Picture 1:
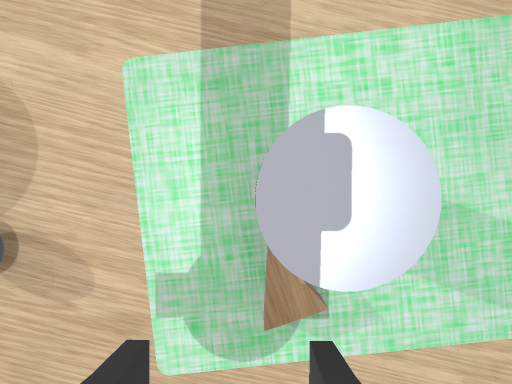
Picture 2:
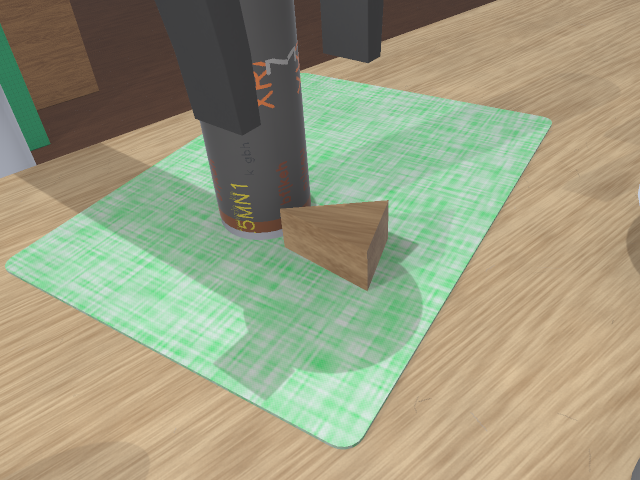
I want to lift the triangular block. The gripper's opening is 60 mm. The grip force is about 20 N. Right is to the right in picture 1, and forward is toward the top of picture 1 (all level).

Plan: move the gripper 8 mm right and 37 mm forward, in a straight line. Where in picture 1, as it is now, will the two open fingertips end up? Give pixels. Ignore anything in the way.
[169, 270] and [330, 271]

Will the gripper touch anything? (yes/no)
yes

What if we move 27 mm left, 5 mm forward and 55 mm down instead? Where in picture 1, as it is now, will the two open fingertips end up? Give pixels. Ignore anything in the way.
[132, 304] and [244, 304]

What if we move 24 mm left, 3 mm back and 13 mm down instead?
[102, 359] and [247, 360]
